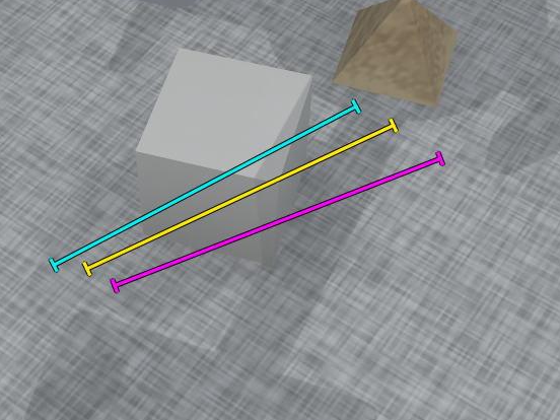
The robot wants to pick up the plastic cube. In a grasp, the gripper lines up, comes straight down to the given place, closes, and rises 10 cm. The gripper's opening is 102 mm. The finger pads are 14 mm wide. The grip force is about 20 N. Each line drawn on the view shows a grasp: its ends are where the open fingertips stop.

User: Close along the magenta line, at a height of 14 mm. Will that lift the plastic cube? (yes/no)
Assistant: no
